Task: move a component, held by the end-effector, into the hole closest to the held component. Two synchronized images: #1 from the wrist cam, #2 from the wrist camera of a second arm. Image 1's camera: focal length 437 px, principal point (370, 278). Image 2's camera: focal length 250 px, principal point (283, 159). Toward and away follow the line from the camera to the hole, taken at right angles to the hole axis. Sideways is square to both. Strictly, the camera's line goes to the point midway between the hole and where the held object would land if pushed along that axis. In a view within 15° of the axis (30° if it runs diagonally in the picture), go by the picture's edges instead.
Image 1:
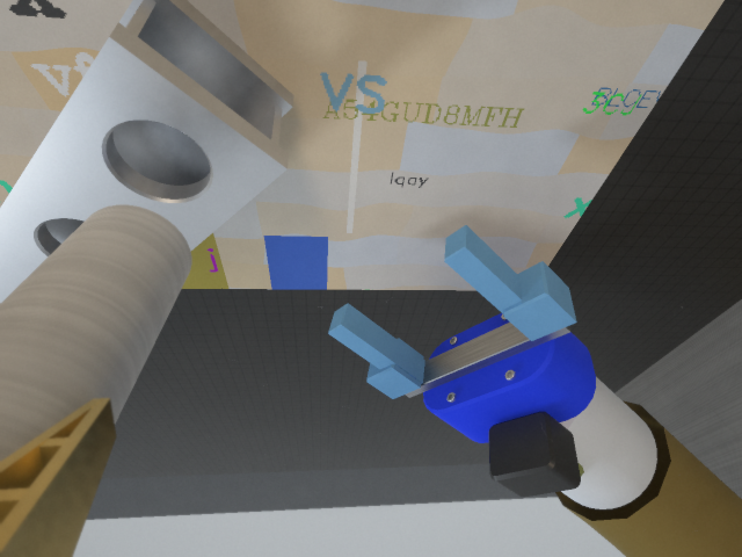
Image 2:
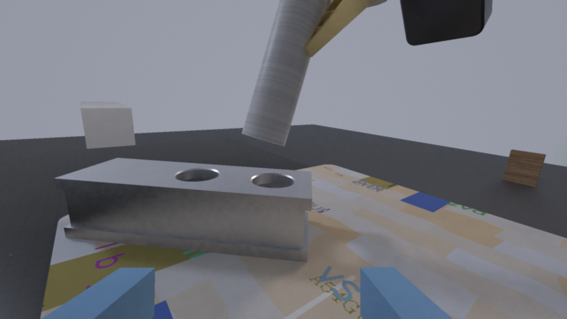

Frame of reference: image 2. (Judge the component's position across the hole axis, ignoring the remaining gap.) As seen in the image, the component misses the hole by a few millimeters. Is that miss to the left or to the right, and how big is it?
To the left, 7.5 mm
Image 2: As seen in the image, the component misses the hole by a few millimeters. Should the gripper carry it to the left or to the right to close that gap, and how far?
To the right, 7.5 mm
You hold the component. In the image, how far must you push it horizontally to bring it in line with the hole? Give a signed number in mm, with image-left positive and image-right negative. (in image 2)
-7.5 mm
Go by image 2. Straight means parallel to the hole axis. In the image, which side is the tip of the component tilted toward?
Left
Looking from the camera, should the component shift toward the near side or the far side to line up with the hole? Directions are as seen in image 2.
Far side
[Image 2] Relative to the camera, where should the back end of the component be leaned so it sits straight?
Toward the camera
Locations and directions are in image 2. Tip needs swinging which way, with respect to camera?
Away from the camera.
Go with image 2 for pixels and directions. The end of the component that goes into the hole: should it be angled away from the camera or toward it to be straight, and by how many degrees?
Away from the camera, 12°
